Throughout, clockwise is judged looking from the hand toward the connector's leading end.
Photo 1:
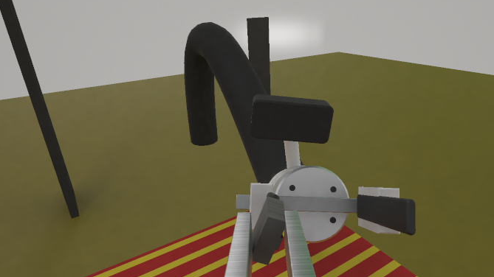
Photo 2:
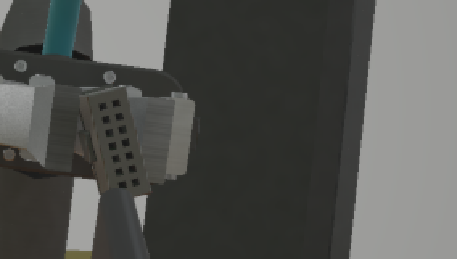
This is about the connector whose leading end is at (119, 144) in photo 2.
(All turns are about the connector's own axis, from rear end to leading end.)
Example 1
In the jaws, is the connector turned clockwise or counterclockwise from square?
clockwise
